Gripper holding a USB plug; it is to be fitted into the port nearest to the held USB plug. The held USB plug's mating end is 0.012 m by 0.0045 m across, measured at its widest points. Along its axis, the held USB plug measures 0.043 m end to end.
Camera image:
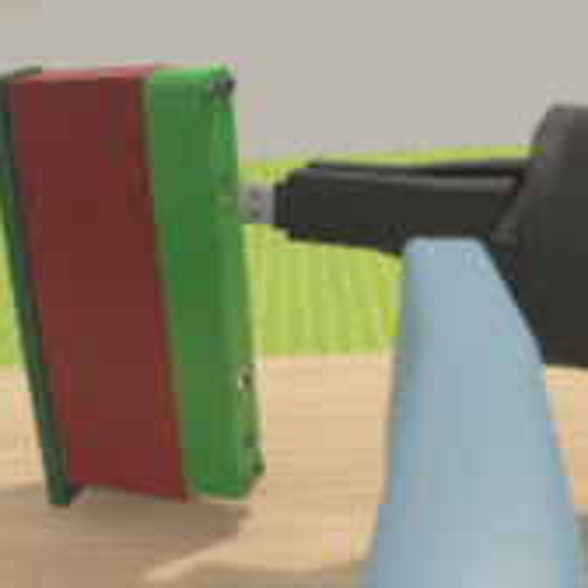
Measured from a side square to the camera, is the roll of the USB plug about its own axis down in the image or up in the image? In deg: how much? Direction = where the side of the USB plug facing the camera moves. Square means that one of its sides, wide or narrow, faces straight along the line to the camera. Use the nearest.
Hard to tell from this view: probably between 2.0° up and 40.0° down. I'd look again from closer, or from another side.
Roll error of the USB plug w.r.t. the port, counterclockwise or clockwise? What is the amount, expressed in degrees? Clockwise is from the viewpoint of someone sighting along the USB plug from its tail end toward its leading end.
Hard to tell from this view: somewhere between 29.0° clockwise and 13.0° counterclockwise. A closer look or another angle would help.
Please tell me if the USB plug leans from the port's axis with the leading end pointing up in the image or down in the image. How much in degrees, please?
2.4° up
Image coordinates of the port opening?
(227, 193)
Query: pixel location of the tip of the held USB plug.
(239, 202)
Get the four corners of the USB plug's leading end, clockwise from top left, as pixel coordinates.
(236, 184), (242, 181), (242, 220), (236, 223)
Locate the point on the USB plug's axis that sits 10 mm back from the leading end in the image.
(270, 204)
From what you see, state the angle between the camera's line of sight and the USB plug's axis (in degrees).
68.0
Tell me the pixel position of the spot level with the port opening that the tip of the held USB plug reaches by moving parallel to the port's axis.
(227, 202)
